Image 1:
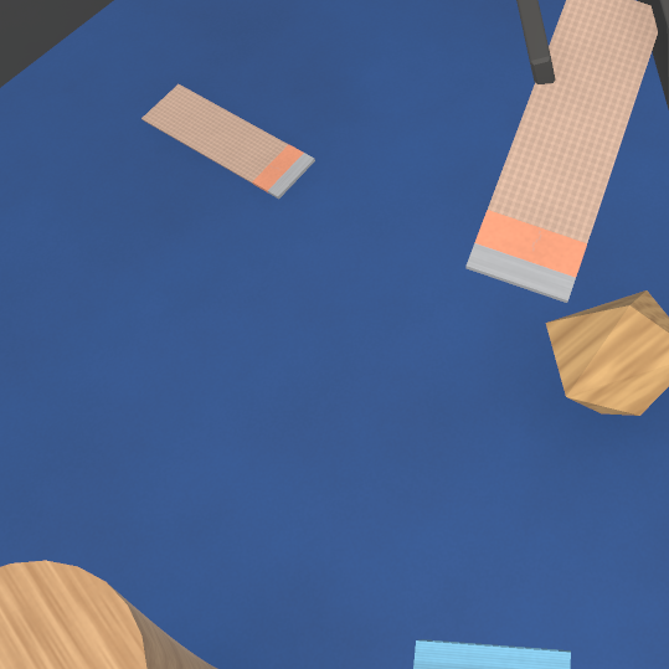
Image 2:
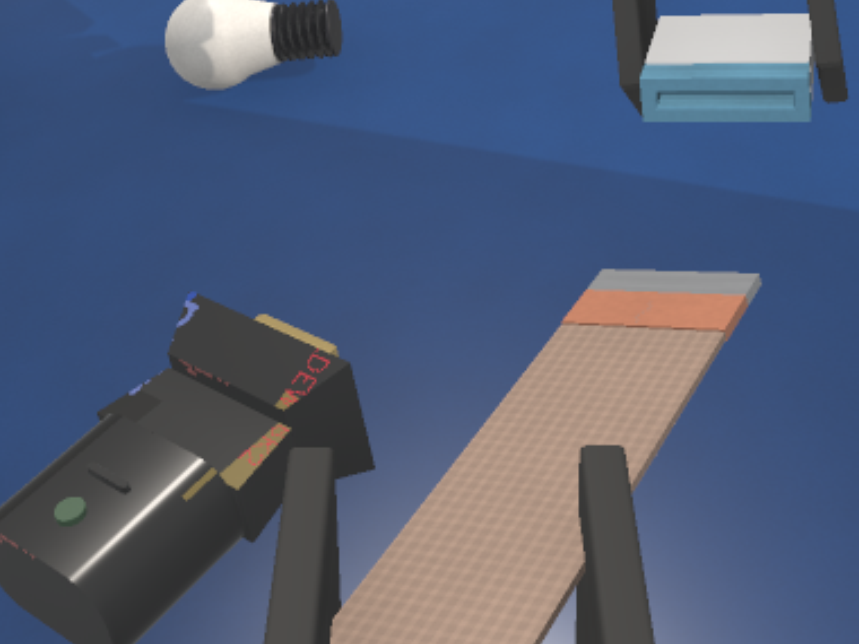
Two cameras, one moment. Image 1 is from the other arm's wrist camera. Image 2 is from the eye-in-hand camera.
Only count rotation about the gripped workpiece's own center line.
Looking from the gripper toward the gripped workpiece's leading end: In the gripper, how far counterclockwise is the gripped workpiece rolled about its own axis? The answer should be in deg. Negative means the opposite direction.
15
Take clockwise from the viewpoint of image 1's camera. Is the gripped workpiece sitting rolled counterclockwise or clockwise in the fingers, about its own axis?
Clockwise
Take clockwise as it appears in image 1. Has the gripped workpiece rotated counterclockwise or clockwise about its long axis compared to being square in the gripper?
Clockwise
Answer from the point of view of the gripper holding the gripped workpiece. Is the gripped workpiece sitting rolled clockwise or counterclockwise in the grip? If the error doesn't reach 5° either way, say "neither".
Counterclockwise
